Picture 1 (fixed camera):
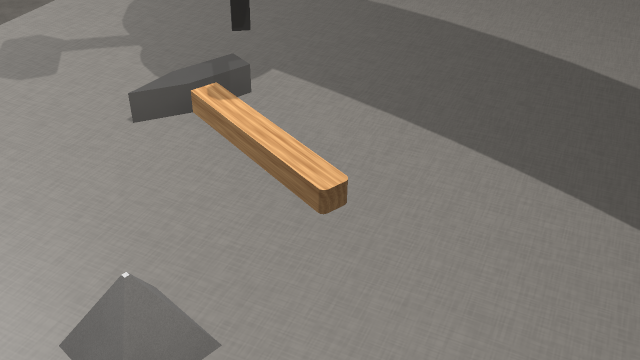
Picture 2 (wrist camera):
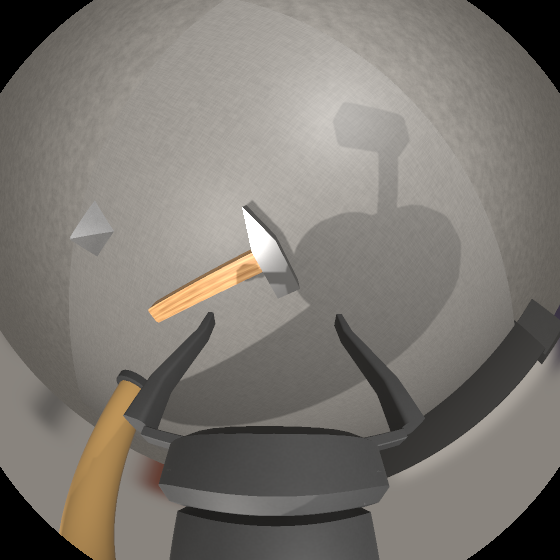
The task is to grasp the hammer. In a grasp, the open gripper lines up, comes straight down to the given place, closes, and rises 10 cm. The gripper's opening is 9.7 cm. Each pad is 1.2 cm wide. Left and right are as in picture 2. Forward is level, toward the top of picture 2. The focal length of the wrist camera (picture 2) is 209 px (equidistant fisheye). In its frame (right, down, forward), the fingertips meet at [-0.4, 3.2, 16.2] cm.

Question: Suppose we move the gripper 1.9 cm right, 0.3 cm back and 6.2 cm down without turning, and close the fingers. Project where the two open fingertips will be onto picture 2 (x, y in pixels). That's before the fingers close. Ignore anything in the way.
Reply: [247, 287] and [338, 288]

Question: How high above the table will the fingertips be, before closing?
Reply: 1.5 cm

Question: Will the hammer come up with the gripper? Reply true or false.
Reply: false

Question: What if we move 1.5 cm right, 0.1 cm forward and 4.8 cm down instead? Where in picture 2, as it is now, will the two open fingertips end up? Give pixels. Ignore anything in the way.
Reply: [241, 290] and [337, 291]

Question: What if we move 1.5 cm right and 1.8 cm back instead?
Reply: [234, 336] and [348, 336]

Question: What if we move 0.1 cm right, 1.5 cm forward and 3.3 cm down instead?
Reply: [222, 284] and [329, 286]

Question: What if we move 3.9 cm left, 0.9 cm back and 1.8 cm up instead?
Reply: [166, 338] and [287, 346]

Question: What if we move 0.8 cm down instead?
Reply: [217, 313] and [332, 314]

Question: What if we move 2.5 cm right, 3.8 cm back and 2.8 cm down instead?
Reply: [251, 334] and [346, 333]

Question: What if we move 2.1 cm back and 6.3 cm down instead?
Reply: [231, 301] and [319, 303]

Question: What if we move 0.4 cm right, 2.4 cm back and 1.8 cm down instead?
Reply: [227, 329] and [330, 330]
